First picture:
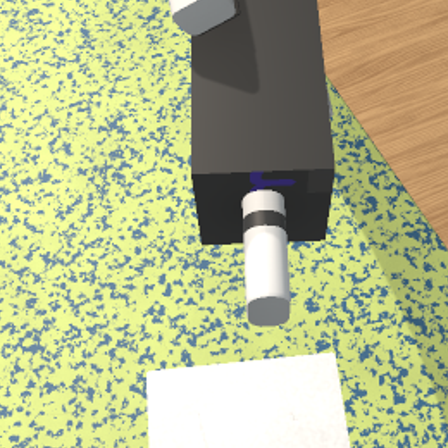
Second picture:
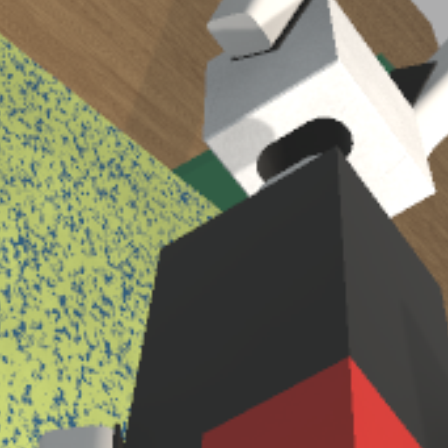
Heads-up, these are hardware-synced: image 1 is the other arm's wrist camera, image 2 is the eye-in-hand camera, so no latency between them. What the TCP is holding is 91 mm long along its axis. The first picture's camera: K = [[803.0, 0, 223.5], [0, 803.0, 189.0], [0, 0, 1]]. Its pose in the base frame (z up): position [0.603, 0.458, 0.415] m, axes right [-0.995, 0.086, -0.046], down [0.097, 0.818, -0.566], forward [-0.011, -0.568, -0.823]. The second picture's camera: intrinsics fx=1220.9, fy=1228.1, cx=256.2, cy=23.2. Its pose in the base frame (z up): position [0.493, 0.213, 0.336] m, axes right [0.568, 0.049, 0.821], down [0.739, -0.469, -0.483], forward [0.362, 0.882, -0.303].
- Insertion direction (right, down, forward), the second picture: [-0.02, -0.43, 0.90]
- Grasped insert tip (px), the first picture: (268,312)
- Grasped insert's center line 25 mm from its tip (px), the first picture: (263,206)

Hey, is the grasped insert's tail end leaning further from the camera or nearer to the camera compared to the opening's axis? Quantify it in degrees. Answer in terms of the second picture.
3.1° nearer

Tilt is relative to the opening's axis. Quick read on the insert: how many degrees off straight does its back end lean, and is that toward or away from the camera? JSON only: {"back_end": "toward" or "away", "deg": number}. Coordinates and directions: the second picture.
{"back_end": "toward", "deg": 3.1}
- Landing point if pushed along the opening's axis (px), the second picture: (297,143)
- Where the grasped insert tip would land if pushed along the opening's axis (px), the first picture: (277,382)
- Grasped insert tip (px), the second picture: (300,187)
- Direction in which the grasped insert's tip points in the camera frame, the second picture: [0.03, -0.38, 0.92]
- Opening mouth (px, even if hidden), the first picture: (263,383)
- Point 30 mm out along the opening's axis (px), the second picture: (313,252)
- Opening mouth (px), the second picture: (304,154)
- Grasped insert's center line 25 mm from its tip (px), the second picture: (301,271)

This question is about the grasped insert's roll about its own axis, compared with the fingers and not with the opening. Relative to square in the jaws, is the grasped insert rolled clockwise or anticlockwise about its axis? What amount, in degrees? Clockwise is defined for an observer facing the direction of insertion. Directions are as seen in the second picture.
28.8° anticlockwise
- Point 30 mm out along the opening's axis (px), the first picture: (247,247)

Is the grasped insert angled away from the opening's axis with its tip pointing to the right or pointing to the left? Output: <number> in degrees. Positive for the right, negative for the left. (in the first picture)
-3.8

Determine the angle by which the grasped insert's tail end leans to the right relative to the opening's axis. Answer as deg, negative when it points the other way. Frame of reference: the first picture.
3.8

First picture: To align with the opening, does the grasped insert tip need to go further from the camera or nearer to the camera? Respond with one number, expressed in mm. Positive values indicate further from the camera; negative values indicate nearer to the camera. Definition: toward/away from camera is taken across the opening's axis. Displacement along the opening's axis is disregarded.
0.0
